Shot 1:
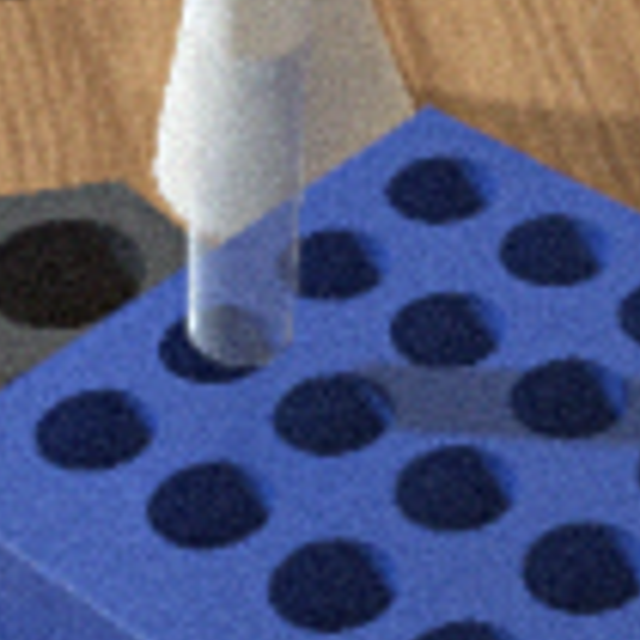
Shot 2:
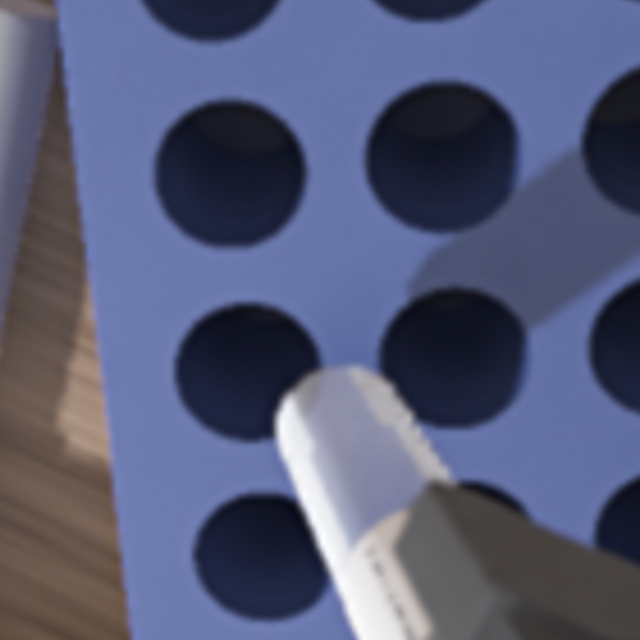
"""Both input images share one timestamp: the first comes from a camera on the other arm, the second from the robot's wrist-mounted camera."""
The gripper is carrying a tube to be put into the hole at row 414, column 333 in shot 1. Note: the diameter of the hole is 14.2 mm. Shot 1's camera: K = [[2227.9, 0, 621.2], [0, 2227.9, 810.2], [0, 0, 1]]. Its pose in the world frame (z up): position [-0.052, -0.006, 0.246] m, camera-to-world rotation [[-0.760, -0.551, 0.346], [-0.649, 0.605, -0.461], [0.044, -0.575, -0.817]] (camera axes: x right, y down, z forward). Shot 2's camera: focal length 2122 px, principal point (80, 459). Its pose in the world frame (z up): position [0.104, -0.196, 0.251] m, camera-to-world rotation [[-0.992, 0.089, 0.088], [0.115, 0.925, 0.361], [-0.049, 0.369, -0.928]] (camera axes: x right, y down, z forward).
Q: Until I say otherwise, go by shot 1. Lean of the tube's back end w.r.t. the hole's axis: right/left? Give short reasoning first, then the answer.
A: Tip at (241, 334)
30 mm back along its center line: (247, 116)
If it were straight, that would be at (197, 104)
The difference has a component of 47.5 px right
At about 9.87 px/mm, that's 47.5 / 9.87 = 4.8 mm
Its back end leans asin(4.8 / 30) = 9° that way, so its tip points left
Answer: right
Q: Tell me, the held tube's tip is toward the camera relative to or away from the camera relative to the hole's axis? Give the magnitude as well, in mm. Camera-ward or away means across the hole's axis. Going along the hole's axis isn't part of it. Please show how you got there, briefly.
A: Shot 1: tip at (241, 334), hole at (333, 414)
Shot 2: tip at (340, 425), hole at (454, 359)
Let g be the gap along the axis, d the offset away from shot 1's camera, and s the offset to the right in shot 1
s ≈ -8.7 mm
In shot 1 it looks 10.1 mm out along the axis: 0.75 g + 0.66 d + 0.01 s = 10.1
In shot 2 it looks 4.8 mm out along the axis: 0.33 g - 0.61 d - 0.72 s = 4.8
Solving: g = 7.8 mm, d = 6.6 mm
Answer: away, 6.6 mm
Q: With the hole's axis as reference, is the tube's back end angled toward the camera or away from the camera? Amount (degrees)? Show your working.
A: If it were straight, the tube would be seen about 51° from end-on
It's seen about 46° from end-on
Its back end leans 51 - 46 = 5° toward the camera, so its tip points away from the camera
Answer: toward, 5 degrees
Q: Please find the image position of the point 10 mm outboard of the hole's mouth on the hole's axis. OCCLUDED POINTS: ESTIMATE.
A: (323, 345)
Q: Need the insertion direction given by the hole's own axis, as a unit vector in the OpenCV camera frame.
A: [0.02, 0.62, 0.79]
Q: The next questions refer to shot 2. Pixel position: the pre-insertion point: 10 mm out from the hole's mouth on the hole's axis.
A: (457, 397)
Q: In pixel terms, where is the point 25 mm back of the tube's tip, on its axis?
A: (386, 511)
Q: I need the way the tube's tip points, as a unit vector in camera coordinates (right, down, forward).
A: [-0.03, -0.29, 0.96]
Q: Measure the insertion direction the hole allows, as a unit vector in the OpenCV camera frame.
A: [0.13, -0.37, 0.92]
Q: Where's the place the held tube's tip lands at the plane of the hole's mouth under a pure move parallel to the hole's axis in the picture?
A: (341, 395)
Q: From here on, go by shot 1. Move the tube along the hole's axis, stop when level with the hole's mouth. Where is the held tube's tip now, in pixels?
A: (252, 387)
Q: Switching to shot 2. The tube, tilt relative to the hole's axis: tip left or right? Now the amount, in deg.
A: left, 9 degrees
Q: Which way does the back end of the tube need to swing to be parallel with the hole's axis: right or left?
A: left
